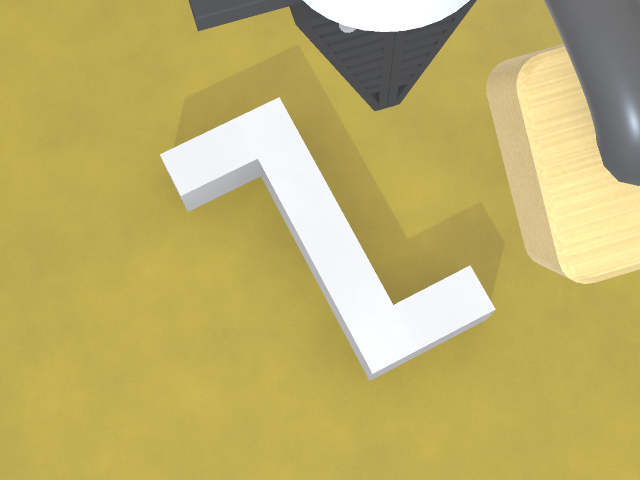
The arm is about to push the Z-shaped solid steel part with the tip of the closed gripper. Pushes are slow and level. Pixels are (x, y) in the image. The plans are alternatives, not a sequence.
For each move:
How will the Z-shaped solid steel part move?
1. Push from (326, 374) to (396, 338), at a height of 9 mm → It slides, and turns counterclockwise by about 20° (seen from above).
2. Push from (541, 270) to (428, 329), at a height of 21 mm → It slides, and turns clockwise by about 15° (seen from above).
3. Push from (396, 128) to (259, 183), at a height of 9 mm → It slides, and turns counterclockwise by about 20° (seen from above).
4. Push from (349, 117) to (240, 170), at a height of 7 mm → It slides, and turns counterclockwise by about 25° (seen from above).
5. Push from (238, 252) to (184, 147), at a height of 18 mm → It slides, and turns clockwise by about 10° (seen from above).
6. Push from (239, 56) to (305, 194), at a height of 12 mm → It slides along with almost no turn.
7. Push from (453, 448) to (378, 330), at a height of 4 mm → It slides along with almost no turn.
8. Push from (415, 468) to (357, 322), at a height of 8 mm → It slides along with almost no turn.
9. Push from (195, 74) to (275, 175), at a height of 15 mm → It slides along with almost no turn.
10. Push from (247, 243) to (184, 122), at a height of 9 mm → It slides, and turns clockwise by about 15° (seen from above).
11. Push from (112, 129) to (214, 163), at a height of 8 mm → It slides along with almost no turn.
